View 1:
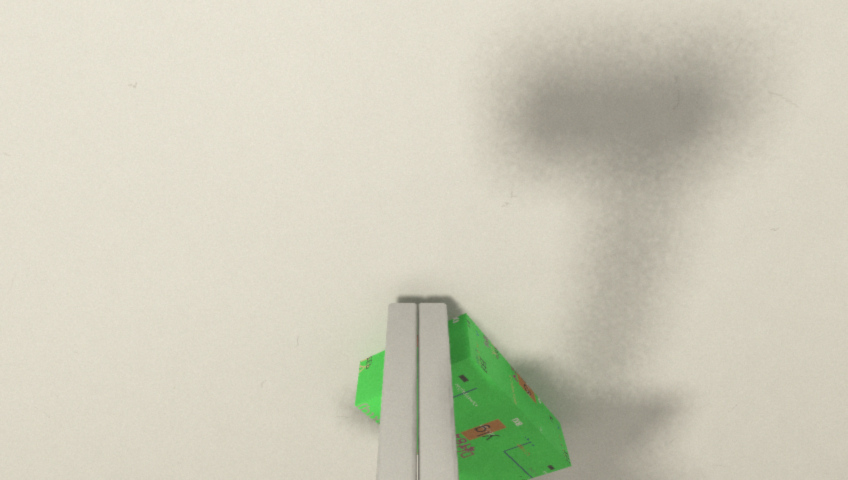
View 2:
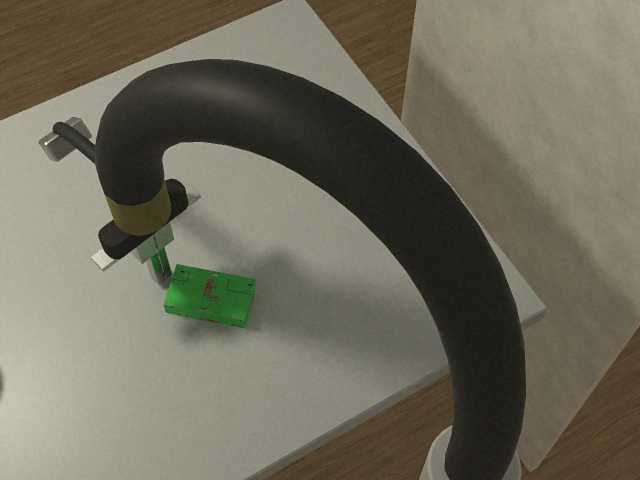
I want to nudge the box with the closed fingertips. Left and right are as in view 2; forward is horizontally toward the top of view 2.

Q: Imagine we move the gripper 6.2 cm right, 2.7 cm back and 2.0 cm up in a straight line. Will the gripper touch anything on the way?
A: Yes.
